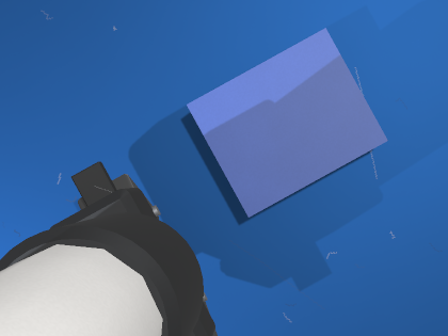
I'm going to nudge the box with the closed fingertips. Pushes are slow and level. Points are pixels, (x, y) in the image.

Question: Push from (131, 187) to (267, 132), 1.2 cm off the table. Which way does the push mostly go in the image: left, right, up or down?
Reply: right

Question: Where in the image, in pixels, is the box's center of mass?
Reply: (286, 124)

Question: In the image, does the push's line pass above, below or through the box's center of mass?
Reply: Through it

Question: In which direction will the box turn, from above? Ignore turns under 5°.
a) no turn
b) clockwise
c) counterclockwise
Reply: a
